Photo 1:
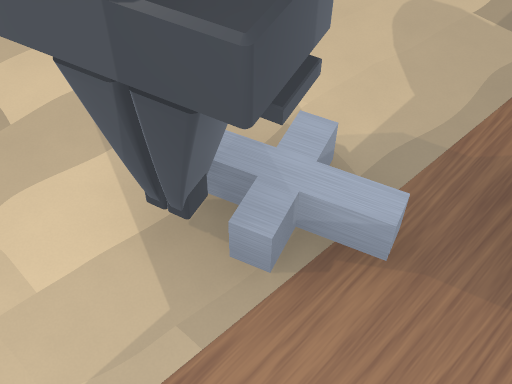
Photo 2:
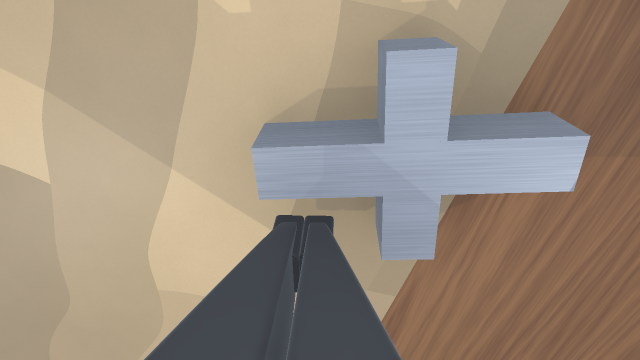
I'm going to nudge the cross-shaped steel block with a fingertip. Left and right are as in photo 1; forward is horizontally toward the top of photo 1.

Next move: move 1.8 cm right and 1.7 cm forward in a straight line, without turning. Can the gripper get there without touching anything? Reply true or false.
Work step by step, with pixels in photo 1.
Path of the gripper's tip: [177, 198] to [229, 163]
Height above the table: 1.4 cm to 1.4 cm
After 0.9 cm, a finger hits the cross-shaped steel block at [187, 150].
Answer: false
